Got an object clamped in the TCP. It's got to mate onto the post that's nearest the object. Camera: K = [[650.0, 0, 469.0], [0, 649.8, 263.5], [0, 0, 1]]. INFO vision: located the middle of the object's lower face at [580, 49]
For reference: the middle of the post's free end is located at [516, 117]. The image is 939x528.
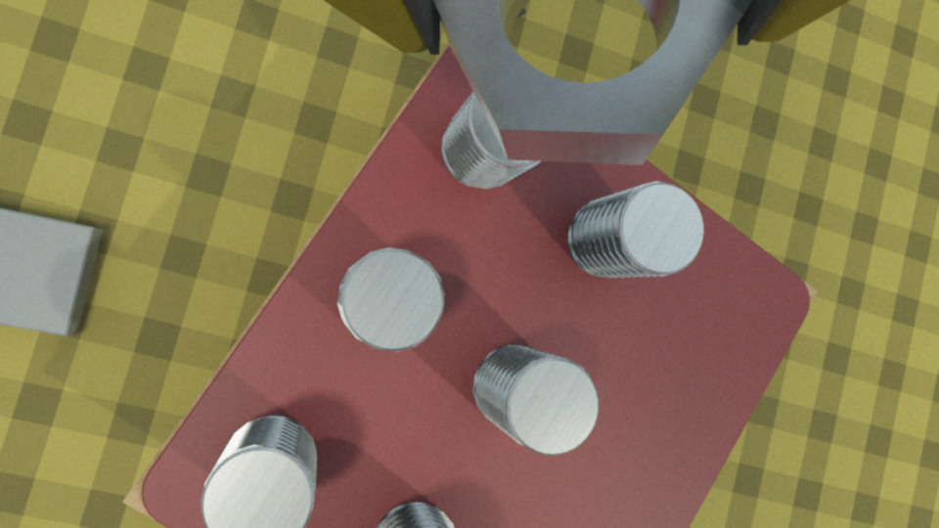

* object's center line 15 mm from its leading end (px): [585, 11]
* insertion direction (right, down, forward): [-0.22, 0.03, 0.98]
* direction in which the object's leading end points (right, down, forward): [0.12, 0.05, 0.99]
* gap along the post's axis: 45 mm
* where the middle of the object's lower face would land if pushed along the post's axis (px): [508, 117]
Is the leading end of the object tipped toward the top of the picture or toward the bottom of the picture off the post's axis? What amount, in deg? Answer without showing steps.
down, 1°
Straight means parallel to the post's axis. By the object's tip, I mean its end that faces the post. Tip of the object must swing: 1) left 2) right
1
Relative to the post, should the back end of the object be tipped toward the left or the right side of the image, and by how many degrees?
Toward the right side, 20 degrees
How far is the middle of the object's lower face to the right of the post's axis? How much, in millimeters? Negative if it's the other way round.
-2
